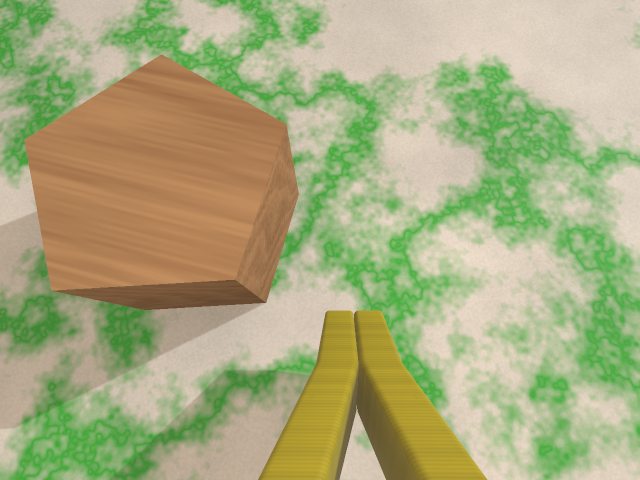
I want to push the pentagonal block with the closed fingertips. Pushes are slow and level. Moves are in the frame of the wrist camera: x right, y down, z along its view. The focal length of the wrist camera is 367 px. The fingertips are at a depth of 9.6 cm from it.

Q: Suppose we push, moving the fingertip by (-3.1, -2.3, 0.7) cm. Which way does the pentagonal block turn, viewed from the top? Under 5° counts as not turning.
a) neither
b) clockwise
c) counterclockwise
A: a
